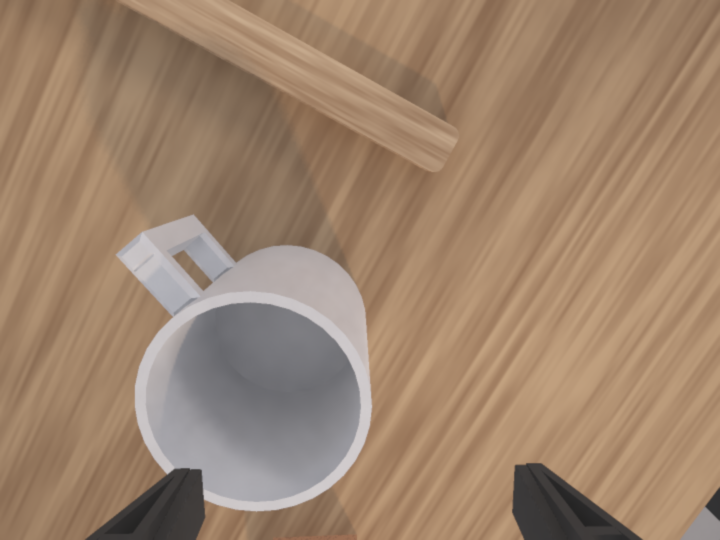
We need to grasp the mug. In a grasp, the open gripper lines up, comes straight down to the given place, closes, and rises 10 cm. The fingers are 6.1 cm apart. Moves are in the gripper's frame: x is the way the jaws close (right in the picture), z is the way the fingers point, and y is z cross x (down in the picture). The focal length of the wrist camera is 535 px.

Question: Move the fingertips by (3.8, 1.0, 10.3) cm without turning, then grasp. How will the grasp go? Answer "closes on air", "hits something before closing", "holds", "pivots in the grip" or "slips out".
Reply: hits something before closing

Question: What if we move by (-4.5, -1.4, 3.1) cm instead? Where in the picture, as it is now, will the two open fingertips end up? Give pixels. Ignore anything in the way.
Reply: (53, 369) and (299, 366)

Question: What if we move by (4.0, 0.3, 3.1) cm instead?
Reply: (394, 428) and (631, 425)
